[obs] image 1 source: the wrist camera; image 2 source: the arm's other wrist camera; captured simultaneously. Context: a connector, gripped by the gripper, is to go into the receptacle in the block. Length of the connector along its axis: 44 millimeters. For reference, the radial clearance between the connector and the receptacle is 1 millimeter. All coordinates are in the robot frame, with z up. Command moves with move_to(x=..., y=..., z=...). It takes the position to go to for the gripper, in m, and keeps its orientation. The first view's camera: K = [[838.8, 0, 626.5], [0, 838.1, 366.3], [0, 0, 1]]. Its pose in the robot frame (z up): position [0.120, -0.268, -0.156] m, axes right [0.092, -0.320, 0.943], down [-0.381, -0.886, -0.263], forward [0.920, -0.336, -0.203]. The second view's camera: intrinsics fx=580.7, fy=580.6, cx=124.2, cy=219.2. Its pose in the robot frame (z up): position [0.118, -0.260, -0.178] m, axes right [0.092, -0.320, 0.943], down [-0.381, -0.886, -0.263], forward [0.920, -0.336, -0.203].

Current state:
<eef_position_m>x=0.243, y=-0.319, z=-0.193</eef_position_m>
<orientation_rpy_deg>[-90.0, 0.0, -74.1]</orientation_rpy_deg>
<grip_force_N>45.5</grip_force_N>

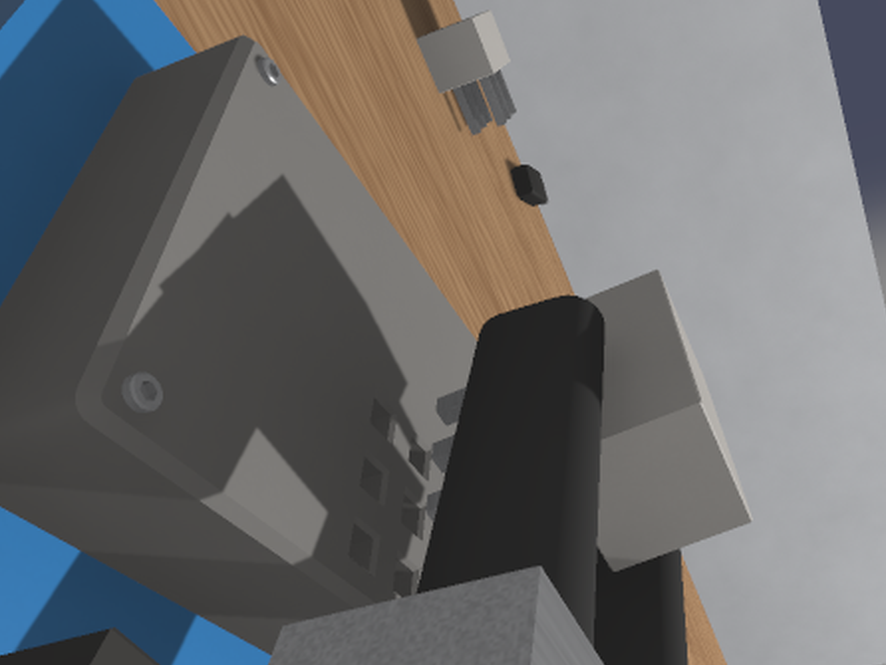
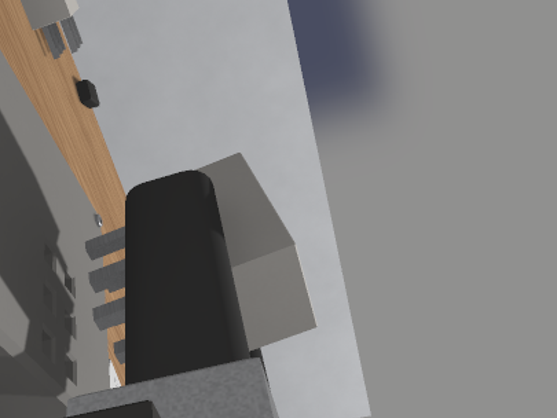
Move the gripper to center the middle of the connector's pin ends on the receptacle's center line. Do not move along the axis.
move_to(x=0.241, y=-0.318, z=-0.193)
